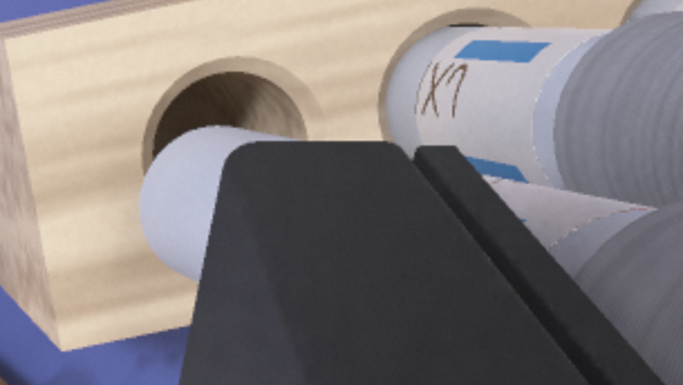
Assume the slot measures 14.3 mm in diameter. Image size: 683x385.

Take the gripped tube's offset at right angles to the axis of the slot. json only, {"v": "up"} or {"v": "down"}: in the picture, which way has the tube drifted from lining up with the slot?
{"v": "down"}
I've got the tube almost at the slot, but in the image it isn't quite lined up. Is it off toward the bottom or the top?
bottom
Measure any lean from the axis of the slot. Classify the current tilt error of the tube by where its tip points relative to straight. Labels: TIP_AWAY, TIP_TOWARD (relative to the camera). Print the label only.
TIP_TOWARD
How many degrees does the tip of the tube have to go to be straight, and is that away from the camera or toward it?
3°, away from the camera
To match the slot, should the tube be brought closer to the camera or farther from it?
Farther
